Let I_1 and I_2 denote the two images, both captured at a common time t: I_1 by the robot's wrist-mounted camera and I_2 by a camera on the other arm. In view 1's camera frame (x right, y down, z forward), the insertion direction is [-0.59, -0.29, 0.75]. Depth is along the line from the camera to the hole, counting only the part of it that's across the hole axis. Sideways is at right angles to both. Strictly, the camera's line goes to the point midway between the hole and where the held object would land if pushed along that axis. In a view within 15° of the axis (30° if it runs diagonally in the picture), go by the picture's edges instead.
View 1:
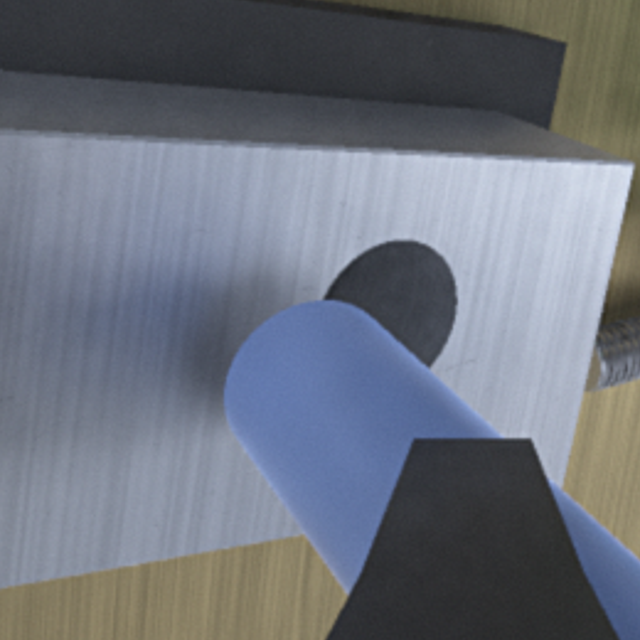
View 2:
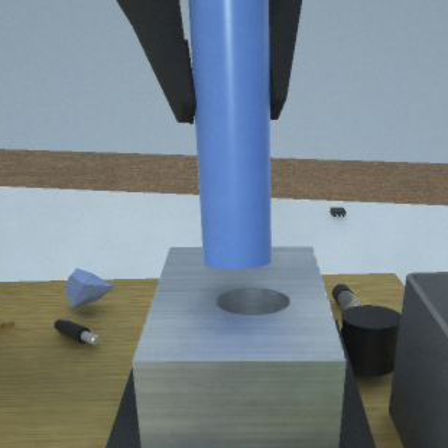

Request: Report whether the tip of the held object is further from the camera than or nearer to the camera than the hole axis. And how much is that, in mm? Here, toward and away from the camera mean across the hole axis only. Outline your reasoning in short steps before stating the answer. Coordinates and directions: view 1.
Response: View 1: tip at (310, 383), hole at (388, 320)
View 2: tip at (237, 262), hole at (252, 300)
Let g be the gap along the axis, d the offset away from view 1's camera, and s the offset downward in view 1
s ≈ 14.6 mm
In view 1 it looks -4.5 mm out along the axis: 0.64 g + 0.76 d - 0.04 s = -4.5
In view 2 it looks 14.4 mm out along the axis: 0.93 g - 0.31 d + 0.19 s = 14.4
Solving: g = 8.4 mm, d = -12.2 mm
Answer: nearer, 12.2 mm
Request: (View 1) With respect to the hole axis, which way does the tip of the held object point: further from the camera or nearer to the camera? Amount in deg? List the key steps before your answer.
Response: If it were straight, the held object would be seen about 39° from end-on
It's seen about 34° from end-on
Its tail end leans 39 - 34 = 5° nearer to the camera, so its tip points further from the camera
Answer: further, 5°
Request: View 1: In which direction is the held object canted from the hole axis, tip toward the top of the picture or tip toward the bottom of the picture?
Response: up
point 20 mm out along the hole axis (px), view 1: (461, 368)
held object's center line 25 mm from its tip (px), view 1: (383, 465)
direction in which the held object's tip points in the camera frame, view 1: [-0.49, -0.31, 0.82]
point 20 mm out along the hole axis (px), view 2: (252, 245)
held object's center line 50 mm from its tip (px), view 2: (232, 115)
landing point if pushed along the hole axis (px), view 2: (237, 283)
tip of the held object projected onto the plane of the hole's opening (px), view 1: (283, 361)
